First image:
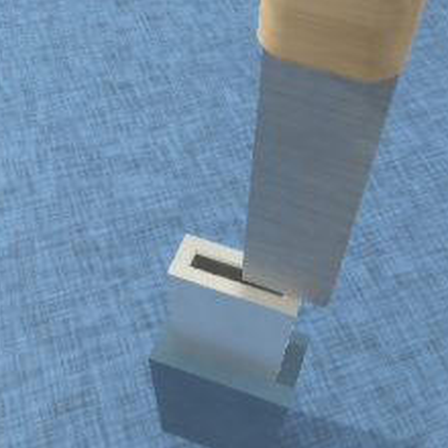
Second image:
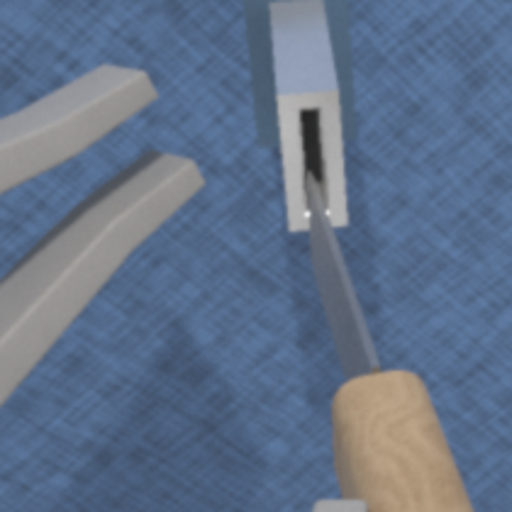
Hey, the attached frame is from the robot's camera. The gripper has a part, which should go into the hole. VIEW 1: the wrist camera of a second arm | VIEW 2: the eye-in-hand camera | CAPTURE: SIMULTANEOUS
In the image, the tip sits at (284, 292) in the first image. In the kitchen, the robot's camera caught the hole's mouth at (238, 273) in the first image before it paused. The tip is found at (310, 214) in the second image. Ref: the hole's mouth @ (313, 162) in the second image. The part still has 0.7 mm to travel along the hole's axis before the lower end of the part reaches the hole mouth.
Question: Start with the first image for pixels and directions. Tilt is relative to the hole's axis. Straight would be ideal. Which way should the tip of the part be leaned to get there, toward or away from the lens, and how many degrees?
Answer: Away from the lens, 6°

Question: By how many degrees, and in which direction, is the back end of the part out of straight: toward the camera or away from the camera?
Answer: 6°, away from the camera

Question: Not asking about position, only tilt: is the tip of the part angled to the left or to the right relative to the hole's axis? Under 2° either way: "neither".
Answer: neither

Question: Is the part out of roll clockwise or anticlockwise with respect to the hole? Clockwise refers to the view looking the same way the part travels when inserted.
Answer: Clockwise

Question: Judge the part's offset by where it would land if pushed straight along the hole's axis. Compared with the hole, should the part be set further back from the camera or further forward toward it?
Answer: Further back

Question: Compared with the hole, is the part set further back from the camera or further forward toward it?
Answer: Further forward

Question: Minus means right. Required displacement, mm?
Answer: 11.2 mm

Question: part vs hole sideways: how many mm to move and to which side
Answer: 11.2 mm, left
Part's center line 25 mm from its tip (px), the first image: (298, 222)
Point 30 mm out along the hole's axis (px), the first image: (247, 197)
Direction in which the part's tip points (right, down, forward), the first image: [-0.05, 0.61, 0.79]
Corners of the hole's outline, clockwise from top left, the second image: (299, 112), (318, 110), (326, 211), (308, 212)
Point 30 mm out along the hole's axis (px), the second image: (324, 249)
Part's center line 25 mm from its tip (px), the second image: (332, 282)
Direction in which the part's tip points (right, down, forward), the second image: [-0.26, -0.41, 0.87]
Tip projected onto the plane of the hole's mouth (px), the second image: (310, 212)
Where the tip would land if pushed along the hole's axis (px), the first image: (284, 294)

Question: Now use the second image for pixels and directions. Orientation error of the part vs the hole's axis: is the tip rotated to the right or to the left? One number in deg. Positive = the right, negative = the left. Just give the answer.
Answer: -6

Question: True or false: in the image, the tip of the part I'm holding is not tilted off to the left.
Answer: False

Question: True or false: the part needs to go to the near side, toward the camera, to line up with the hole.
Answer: True

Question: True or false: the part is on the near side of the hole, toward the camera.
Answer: False
